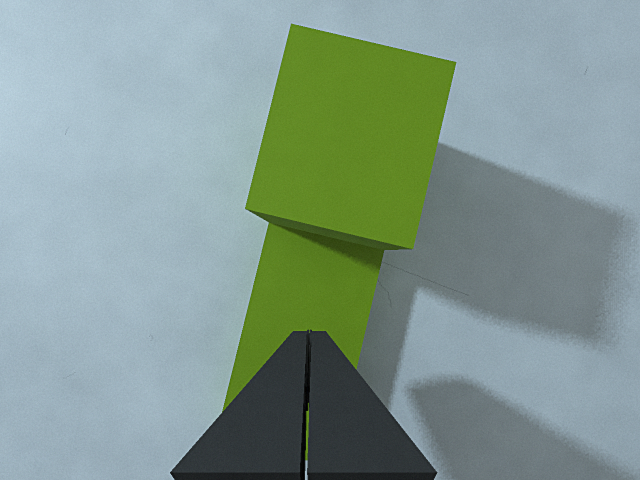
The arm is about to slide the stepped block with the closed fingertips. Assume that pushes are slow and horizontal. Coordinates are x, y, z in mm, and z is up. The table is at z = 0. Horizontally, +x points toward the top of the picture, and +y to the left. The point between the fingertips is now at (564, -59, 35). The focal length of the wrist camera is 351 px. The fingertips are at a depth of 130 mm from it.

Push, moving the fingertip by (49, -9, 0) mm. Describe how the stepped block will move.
It slides along with almost no turn.

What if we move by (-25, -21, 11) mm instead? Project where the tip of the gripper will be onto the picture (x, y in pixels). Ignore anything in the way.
(369, 426)

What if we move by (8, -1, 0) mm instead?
(311, 320)
